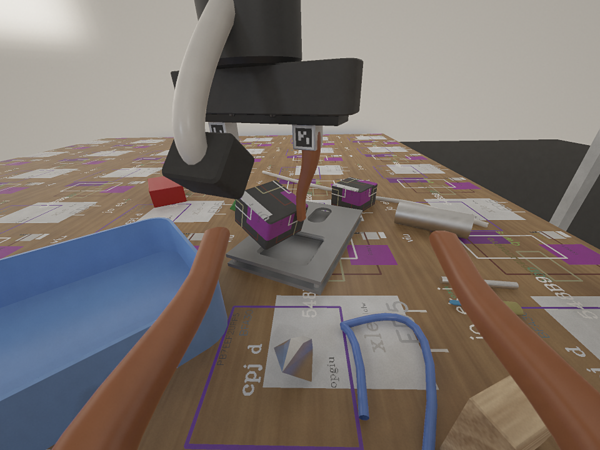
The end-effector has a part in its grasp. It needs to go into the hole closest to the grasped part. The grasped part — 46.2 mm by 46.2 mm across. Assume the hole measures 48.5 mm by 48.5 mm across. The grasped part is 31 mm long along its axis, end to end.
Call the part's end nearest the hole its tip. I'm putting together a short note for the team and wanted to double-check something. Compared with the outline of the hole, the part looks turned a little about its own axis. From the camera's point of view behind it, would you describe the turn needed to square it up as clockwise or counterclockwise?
Counterclockwise
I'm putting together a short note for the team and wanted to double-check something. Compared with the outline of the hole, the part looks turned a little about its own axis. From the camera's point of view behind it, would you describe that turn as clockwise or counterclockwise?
Clockwise
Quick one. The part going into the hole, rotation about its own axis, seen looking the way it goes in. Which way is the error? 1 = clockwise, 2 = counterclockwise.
1
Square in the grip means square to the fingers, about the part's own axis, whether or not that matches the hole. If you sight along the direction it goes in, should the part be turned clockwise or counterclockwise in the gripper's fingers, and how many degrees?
Counterclockwise, 19 degrees
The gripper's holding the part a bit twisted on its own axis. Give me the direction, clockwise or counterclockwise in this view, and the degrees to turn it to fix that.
Counterclockwise, 19°
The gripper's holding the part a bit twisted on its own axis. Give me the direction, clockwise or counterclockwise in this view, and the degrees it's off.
Clockwise, 19°
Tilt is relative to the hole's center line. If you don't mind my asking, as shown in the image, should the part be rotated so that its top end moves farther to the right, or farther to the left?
Its top end should move 12° farther to the left.
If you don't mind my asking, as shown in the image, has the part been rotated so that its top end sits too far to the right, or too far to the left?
Its top end sits 12° too far to the right.
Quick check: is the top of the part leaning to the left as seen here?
No.
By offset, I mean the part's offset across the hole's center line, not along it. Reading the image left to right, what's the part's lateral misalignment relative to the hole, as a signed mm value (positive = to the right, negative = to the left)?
-21.7 mm
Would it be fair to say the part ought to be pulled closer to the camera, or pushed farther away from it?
pulled
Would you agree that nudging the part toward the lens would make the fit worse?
No
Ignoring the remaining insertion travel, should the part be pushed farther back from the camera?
No.
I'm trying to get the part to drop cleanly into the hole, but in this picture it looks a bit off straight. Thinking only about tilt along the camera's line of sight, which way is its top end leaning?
Toward the camera
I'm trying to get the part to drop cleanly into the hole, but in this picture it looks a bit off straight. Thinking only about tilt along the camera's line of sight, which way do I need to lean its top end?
Away from the camera
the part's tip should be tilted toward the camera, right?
yes
